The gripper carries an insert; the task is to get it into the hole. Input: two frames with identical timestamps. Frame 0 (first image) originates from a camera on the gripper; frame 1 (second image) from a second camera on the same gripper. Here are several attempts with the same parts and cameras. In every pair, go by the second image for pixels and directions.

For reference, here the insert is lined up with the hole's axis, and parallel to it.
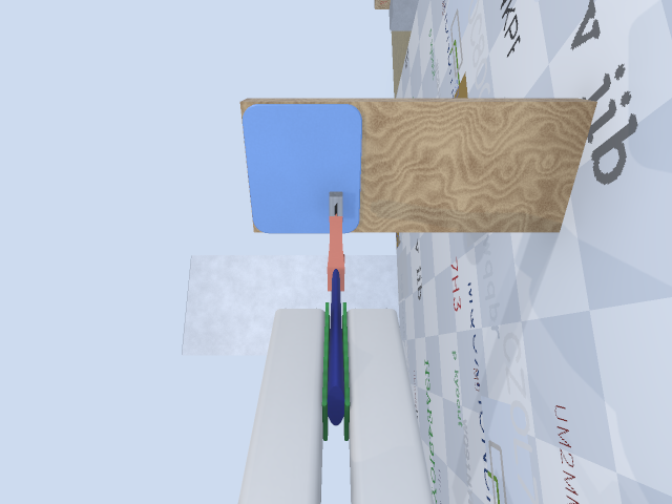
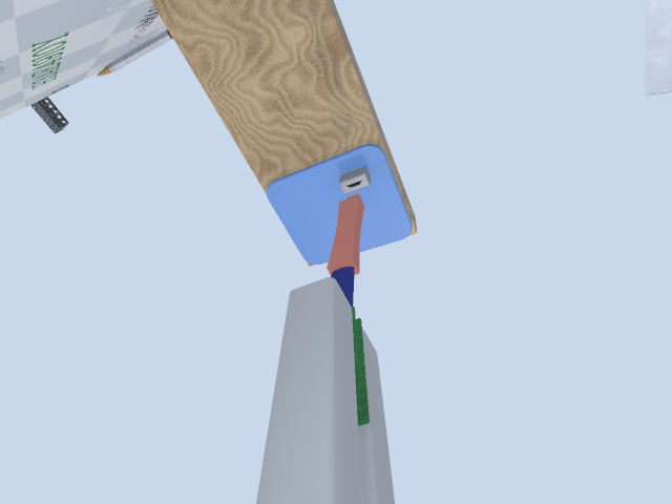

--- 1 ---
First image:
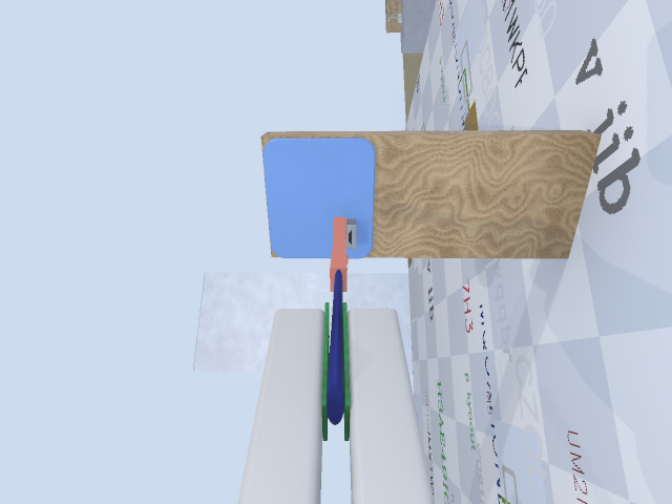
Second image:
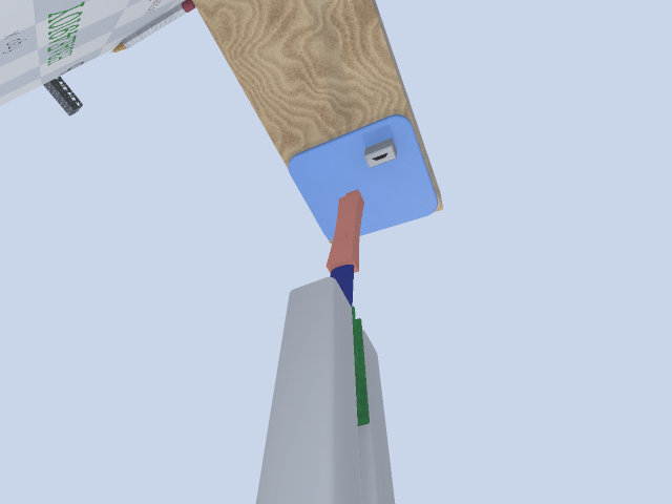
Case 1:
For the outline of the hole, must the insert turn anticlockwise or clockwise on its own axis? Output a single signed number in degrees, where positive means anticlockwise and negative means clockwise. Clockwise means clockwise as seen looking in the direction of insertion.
1
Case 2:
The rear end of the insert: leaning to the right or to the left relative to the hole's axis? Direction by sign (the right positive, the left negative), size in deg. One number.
1
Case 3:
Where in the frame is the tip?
(352, 191)
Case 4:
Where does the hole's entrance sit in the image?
(380, 157)
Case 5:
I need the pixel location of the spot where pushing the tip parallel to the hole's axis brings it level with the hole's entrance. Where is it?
(355, 176)
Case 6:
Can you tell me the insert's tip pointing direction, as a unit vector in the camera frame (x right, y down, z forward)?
[0.10, -0.60, 0.79]
